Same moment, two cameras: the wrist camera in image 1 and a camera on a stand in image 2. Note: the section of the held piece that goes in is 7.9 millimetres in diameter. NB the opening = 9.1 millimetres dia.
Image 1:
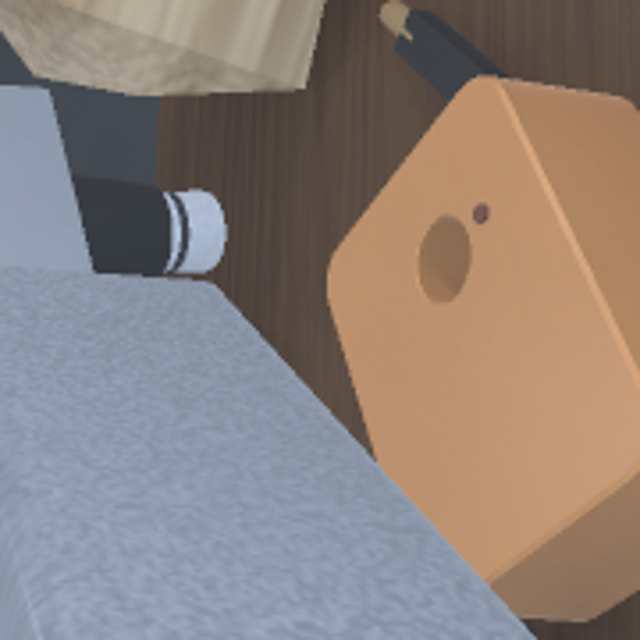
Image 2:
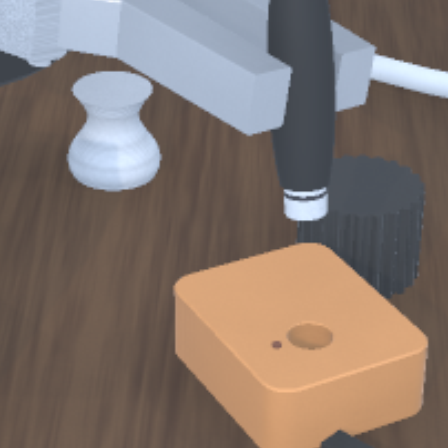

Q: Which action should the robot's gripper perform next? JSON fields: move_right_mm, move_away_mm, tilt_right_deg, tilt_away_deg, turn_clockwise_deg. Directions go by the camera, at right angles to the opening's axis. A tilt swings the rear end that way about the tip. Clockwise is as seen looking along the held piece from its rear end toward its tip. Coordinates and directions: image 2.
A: {"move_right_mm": 1.9, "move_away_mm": -0.5, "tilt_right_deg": 4, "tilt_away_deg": -8, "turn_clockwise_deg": 0}
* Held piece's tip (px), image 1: [205, 231]
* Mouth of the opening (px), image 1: [441, 260]
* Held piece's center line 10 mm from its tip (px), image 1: [112, 233]
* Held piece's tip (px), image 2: [306, 213]
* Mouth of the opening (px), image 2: [310, 335]
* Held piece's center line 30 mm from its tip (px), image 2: [300, 56]
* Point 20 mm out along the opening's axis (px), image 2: [314, 248]
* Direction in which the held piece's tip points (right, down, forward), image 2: [0.04, 0.89, 0.45]
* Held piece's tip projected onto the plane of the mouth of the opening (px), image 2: [300, 333]
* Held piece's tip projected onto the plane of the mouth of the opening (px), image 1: [453, 262]
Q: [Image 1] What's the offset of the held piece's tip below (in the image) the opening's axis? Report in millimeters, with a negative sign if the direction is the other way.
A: 0.1
